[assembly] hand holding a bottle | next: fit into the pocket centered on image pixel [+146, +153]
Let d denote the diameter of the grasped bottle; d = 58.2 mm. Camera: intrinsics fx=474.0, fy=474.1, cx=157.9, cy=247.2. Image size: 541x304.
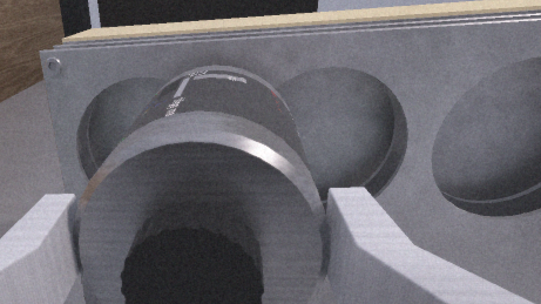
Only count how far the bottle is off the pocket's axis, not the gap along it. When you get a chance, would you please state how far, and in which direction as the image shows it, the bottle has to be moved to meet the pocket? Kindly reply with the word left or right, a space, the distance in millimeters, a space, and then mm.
left 24.0 mm
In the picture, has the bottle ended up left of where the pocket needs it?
No
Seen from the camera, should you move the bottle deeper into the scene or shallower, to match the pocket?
Deeper
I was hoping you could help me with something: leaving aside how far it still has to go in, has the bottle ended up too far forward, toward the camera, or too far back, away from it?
forward
